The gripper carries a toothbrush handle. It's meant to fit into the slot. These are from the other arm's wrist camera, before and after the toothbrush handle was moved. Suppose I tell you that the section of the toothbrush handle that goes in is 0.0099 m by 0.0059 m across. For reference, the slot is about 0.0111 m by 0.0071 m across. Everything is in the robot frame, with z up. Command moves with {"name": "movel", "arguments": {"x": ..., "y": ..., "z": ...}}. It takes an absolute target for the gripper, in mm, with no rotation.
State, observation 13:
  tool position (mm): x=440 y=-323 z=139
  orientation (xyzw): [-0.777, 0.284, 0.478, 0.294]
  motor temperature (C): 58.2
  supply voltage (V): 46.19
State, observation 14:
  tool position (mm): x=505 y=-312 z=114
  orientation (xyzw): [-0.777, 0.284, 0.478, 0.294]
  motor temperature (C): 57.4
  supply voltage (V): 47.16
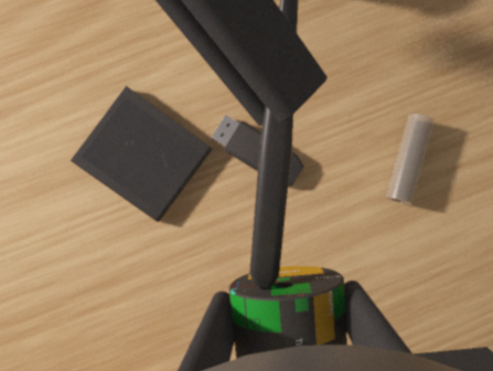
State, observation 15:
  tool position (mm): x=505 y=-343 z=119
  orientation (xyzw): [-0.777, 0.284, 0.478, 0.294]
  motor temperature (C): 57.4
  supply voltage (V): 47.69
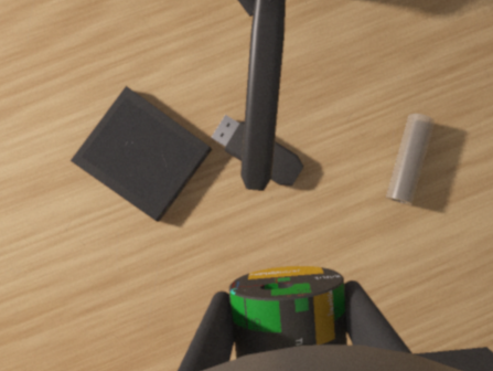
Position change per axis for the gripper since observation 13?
x=65 y=-20 z=-20
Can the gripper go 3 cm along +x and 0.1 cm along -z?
{"name": "movel", "arguments": {"x": 535, "y": -343, "z": 118}}
